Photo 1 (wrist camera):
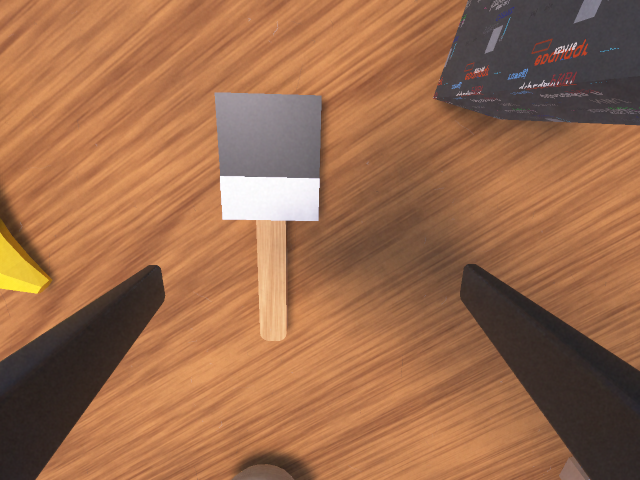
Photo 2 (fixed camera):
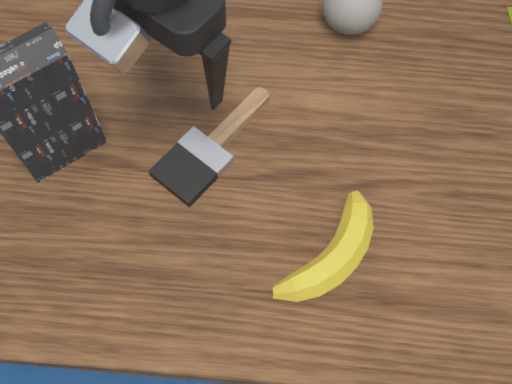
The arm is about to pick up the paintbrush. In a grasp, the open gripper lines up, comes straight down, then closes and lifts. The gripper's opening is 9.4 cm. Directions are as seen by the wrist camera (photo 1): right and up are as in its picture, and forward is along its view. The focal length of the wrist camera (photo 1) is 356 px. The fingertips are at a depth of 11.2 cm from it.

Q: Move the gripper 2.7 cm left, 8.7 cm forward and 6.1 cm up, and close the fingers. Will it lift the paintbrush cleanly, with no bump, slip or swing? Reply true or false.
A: false
